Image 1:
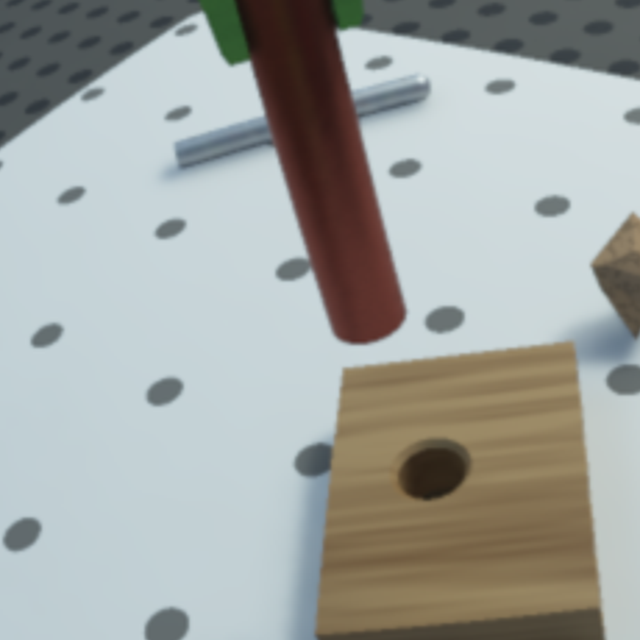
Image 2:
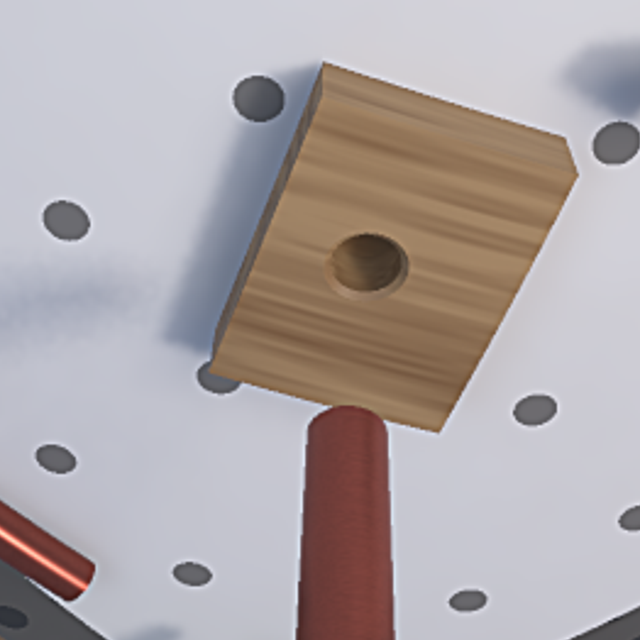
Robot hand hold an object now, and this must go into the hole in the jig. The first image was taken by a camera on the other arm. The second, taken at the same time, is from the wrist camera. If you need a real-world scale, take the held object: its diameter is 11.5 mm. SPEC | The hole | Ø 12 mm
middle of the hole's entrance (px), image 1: (430, 468)
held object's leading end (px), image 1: (368, 318)
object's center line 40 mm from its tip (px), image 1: (300, 74)
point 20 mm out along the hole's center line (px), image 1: (406, 384)
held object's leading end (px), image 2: (347, 435)
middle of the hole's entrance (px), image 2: (366, 267)
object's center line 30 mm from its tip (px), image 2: (345, 592)
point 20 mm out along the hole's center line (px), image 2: (368, 341)
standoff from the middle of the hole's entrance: 37.6 mm
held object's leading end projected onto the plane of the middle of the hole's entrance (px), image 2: (346, 284)
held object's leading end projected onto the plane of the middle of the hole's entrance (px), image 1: (419, 489)

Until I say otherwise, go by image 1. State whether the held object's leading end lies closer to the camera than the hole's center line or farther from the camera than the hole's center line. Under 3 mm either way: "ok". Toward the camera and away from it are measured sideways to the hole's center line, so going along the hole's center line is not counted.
closer

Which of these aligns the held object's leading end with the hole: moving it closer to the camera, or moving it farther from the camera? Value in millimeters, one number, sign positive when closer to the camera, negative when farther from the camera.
-3.8

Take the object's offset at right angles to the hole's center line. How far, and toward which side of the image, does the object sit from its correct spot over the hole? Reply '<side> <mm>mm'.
left 2.8mm

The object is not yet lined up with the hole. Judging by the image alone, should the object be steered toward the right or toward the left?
Toward the right

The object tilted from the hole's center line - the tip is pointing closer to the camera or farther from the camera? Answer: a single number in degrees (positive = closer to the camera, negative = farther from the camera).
+1

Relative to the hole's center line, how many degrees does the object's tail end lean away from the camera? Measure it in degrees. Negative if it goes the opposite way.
+1

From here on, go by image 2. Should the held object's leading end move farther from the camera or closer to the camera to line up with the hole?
closer

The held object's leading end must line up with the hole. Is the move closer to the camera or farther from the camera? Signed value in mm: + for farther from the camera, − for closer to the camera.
-3.4
